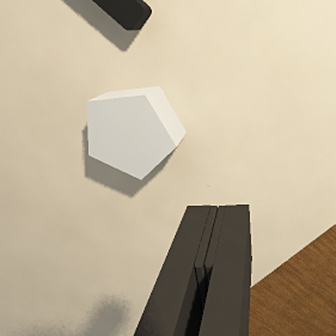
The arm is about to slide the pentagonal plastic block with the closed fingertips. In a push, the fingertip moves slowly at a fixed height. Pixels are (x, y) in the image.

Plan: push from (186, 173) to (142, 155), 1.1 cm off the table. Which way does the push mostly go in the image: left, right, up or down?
left

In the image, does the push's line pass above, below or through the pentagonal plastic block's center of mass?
Below it

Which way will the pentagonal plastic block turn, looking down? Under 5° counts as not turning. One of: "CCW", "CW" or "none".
CW
